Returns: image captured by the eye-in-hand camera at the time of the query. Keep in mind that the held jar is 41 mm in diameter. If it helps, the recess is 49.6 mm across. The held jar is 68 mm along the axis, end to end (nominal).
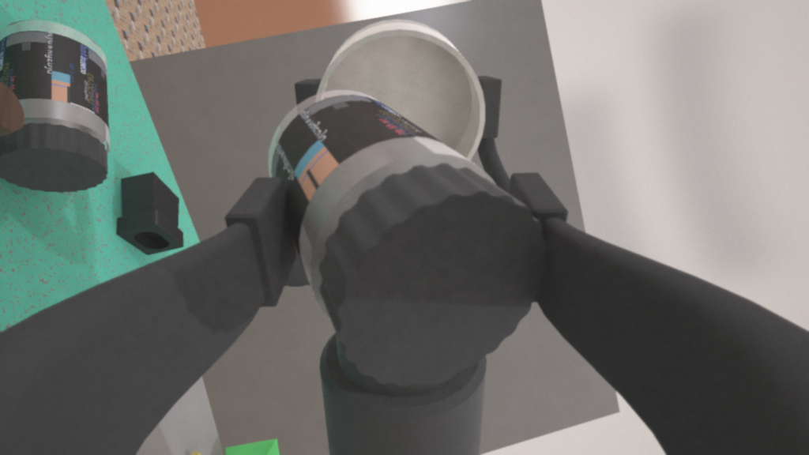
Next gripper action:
Tilt the held jar's back end 20.3° left and 3.9° away from the camera, pivoting on its leading end. Shift the held jar 17.7 mm right and 9.1 mm toward the camera. Then push it straight in.
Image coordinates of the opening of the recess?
(400, 122)
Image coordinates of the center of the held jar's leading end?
(339, 159)
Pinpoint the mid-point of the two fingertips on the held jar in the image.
(398, 217)
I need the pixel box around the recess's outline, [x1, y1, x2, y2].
[319, 36, 480, 193]
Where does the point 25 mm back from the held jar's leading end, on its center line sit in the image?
(366, 194)
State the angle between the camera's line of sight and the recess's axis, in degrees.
18.4
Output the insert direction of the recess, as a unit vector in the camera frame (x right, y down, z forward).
[-0.05, -0.53, 0.85]
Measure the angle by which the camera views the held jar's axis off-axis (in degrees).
25.1
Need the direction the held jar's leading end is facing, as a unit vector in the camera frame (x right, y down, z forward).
[-0.39, -0.46, 0.79]
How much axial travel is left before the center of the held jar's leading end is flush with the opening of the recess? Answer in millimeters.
10.9 mm
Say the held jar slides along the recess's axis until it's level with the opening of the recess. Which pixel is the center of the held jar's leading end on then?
(342, 146)
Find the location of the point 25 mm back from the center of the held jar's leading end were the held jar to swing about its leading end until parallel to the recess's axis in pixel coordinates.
(330, 200)
